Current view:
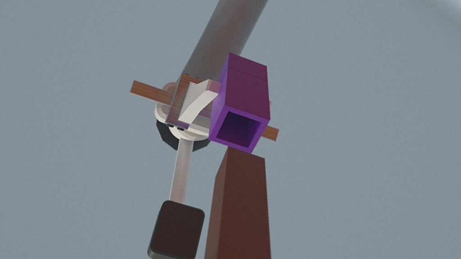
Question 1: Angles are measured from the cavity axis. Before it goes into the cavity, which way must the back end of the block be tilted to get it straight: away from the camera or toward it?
The back end must be tilted 11° away from the camera.
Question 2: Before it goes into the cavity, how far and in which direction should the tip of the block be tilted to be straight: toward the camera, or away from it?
11° toward the camera
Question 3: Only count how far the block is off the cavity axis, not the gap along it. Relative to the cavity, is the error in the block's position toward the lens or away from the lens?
Toward the lens
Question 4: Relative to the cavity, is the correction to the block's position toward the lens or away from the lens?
Away from the lens
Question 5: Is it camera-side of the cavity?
Yes.
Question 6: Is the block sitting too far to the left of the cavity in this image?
No
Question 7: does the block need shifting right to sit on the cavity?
no
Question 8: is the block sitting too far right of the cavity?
yes
